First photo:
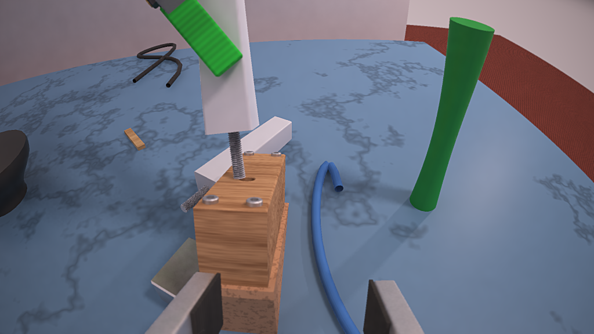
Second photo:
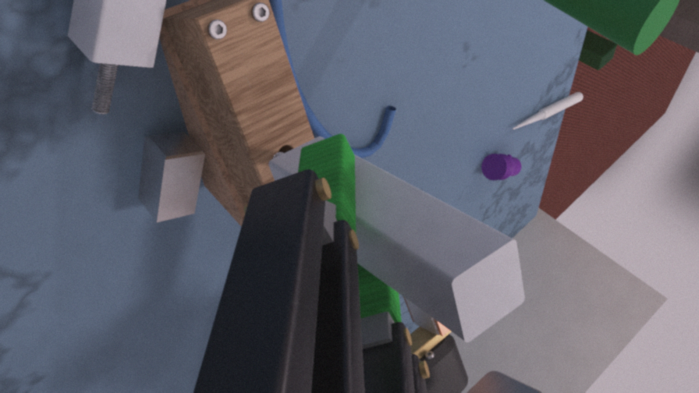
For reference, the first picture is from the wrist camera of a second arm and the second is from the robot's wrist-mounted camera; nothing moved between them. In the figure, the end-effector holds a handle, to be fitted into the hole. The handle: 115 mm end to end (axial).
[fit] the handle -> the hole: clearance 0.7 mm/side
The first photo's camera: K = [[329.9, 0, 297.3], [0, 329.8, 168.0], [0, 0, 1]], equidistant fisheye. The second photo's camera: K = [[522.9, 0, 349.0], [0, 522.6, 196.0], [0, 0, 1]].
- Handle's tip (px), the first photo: (239, 177)
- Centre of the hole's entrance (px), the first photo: (247, 178)
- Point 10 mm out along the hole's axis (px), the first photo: (246, 158)
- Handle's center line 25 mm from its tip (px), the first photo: (232, 125)
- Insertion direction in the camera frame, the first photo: [-0.03, 0.97, 0.25]
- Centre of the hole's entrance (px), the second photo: (286, 154)
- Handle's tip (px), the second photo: (279, 159)
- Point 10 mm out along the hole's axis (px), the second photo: (299, 159)
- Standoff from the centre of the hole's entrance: 0.5 mm
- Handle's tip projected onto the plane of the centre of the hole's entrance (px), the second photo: (279, 159)
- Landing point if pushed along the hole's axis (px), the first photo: (239, 178)
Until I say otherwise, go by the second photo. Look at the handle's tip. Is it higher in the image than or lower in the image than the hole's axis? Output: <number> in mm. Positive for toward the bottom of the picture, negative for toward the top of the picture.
+2.7
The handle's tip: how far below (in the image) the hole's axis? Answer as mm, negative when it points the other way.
+2.7
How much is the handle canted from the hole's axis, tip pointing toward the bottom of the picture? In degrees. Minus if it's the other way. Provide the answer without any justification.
-4
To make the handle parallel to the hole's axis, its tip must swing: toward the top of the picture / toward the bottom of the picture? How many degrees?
4 degrees down
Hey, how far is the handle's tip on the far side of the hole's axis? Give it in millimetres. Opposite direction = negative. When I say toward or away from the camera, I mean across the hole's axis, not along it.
-2.4
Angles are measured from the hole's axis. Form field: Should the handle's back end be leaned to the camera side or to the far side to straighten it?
The back end should be leaned 5° to the far side.
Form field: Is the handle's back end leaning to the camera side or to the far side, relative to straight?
The back end leans 5° to the camera side.
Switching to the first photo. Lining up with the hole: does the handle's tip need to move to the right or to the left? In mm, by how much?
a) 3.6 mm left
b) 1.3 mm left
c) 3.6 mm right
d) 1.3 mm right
c
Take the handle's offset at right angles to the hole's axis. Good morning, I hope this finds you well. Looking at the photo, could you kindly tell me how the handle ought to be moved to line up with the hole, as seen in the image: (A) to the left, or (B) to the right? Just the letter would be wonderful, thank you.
B
